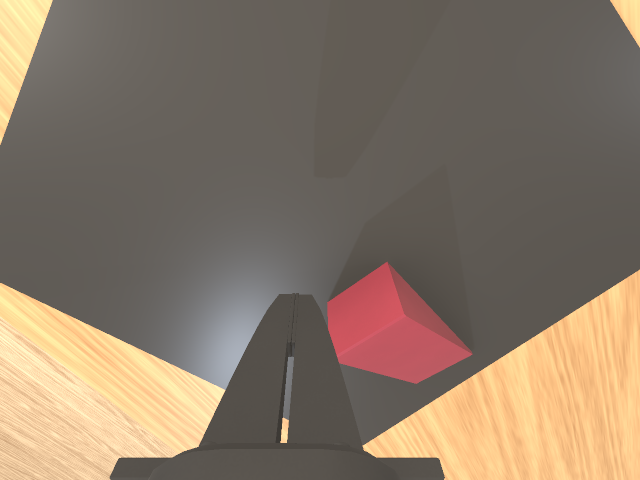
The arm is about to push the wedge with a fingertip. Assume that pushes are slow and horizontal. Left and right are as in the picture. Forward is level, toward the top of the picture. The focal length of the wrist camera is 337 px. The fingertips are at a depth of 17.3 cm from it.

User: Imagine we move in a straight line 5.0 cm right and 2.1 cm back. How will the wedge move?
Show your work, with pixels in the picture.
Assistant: The push goes from (295, 300) to (388, 330).
In the picture, it goes mostly right.
The center of mass is at (394, 332). Projected to the push's height, it's at (403, 365).
The push's line passes above the center of mass.
Pushing right, above the center of mass, turns it clockwise.
Answer: It slides, and turns clockwise by about 15° (seen from above).

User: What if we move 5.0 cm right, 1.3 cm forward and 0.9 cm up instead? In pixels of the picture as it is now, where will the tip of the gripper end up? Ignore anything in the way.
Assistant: (400, 289)

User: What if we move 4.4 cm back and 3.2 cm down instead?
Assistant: (300, 320)

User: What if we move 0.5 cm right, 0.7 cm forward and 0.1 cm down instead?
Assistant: (304, 288)

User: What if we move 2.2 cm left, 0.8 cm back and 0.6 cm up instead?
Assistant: (253, 321)
